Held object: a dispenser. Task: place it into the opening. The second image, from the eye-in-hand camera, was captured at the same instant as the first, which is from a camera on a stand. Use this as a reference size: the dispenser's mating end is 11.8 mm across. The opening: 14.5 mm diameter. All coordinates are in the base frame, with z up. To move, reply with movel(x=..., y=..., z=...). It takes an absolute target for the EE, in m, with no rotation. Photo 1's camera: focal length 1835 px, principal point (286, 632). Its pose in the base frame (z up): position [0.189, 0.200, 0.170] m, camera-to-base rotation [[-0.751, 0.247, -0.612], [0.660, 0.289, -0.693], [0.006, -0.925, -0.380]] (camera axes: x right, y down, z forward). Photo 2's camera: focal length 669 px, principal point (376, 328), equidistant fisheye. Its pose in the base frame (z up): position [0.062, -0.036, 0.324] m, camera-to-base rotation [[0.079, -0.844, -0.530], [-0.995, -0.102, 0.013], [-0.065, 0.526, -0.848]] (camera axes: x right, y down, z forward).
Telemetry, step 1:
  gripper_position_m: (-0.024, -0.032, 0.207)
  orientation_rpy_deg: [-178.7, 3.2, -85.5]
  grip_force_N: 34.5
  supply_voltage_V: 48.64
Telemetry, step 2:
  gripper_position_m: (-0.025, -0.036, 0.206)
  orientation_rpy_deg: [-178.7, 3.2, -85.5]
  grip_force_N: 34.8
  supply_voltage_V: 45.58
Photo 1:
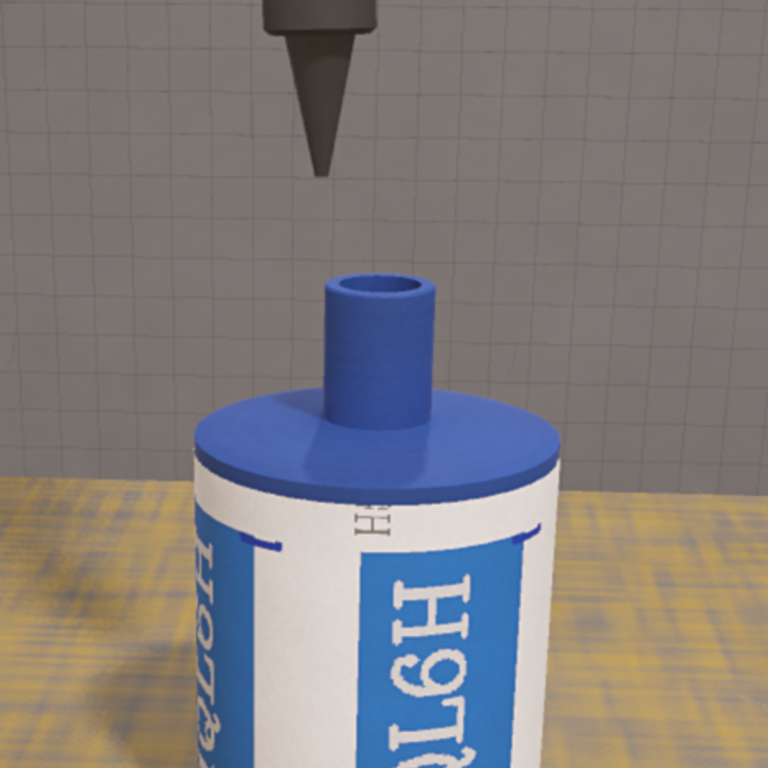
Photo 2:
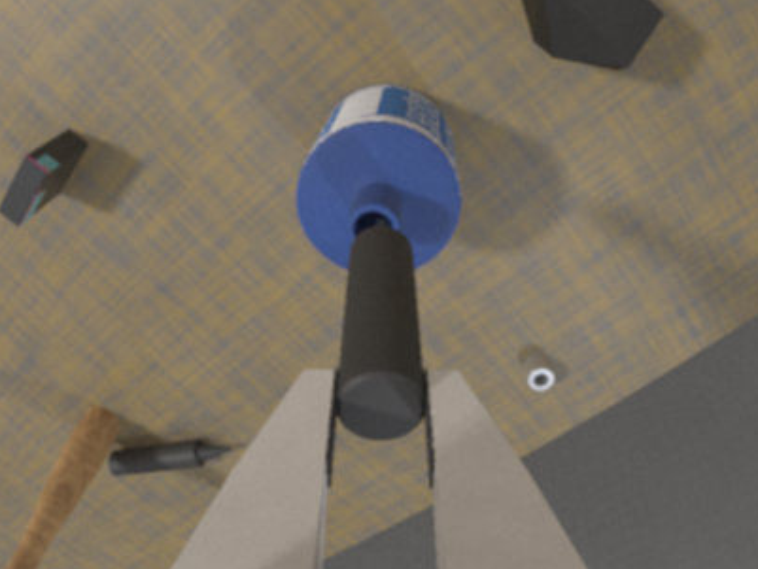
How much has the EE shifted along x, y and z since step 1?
(-0.001, -0.004, -0.001)
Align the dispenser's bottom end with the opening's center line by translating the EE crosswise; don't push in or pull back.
movel(x=-0.036, y=-0.033, z=0.206)
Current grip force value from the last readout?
34.8 N
